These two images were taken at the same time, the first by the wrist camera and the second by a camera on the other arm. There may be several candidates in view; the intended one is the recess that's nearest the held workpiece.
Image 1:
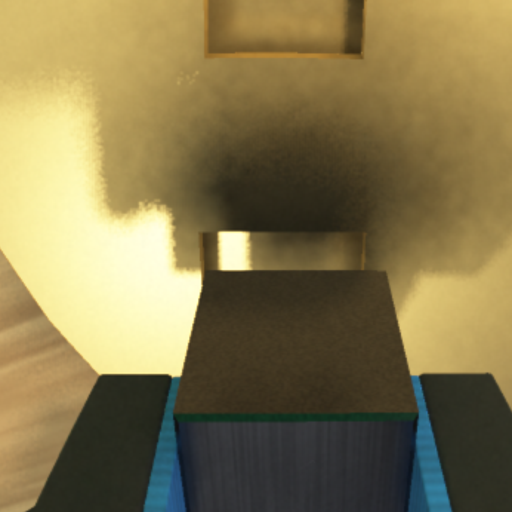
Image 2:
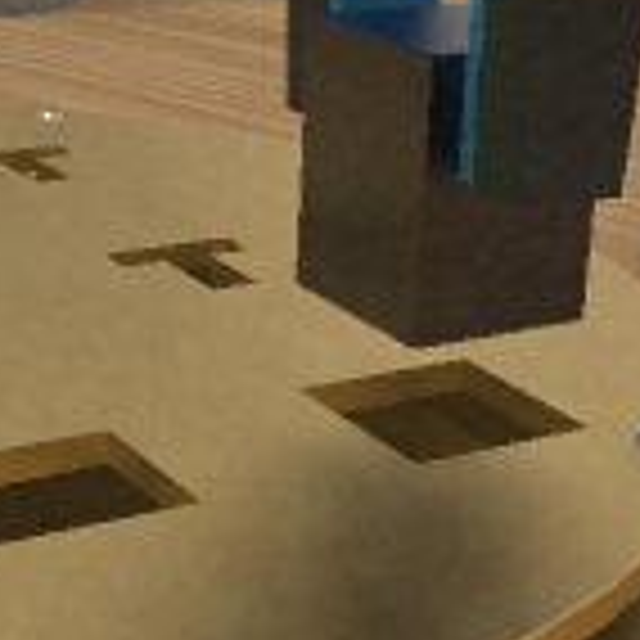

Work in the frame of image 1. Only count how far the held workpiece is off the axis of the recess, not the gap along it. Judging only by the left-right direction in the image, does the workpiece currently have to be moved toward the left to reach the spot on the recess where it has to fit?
Yes
